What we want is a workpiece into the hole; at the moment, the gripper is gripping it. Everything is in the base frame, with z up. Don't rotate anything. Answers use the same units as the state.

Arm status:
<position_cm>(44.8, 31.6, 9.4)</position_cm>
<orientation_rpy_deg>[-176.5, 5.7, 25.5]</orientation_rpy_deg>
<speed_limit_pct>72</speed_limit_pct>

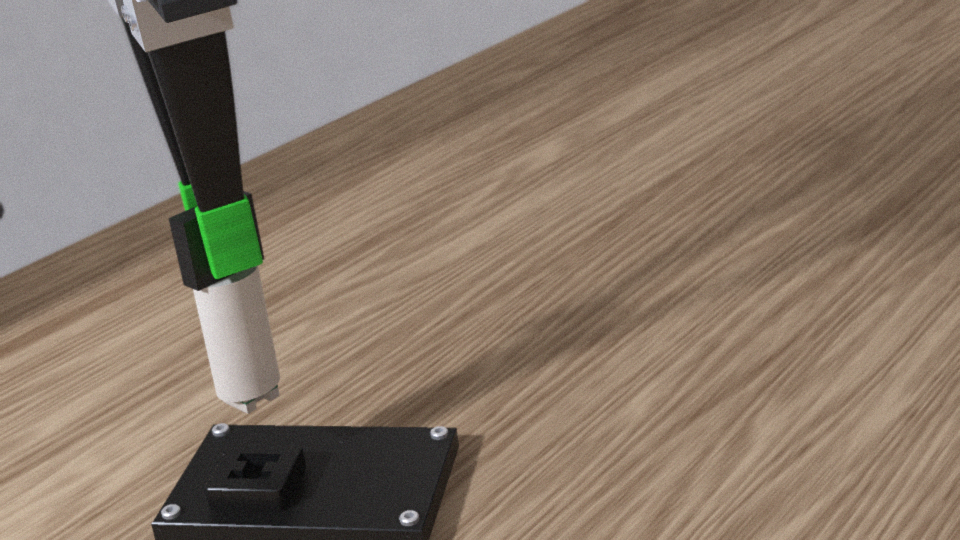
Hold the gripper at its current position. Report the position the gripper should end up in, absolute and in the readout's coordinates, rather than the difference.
(44.8, 31.6, 9.4)
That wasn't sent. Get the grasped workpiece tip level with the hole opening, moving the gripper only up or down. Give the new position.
(44.8, 31.6, 7.5)
